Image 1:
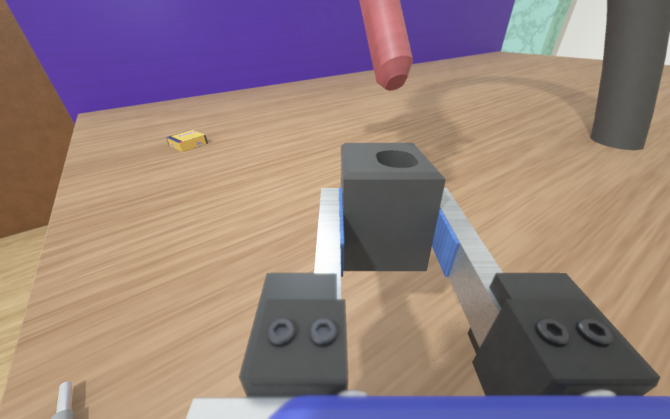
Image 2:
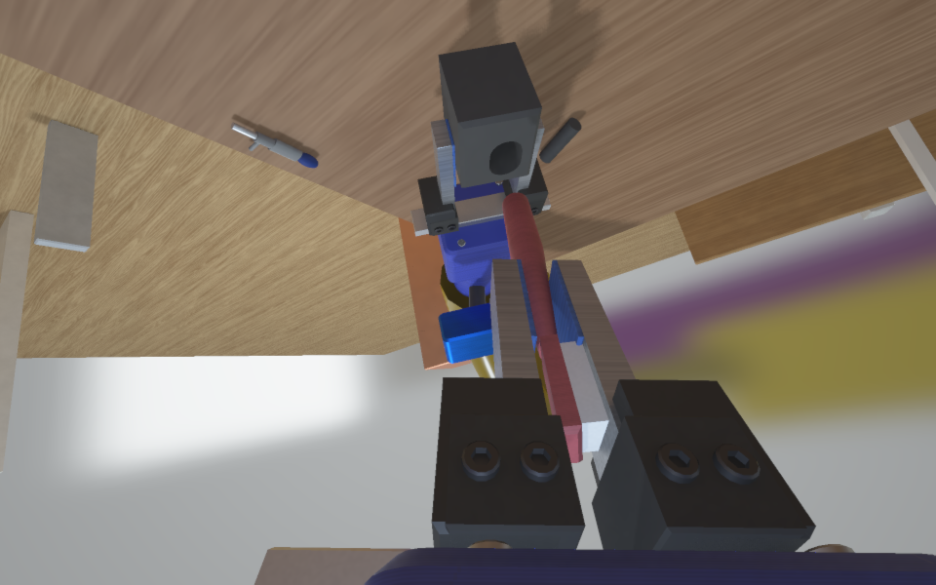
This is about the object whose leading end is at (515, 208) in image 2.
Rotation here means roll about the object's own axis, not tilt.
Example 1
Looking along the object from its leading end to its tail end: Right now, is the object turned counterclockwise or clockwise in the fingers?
clockwise

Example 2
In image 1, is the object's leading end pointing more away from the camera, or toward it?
toward

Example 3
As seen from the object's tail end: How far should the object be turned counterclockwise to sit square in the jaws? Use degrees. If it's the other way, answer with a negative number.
-11

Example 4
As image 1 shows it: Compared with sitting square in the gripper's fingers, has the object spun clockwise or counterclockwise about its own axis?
clockwise

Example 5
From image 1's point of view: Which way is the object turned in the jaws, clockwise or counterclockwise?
clockwise
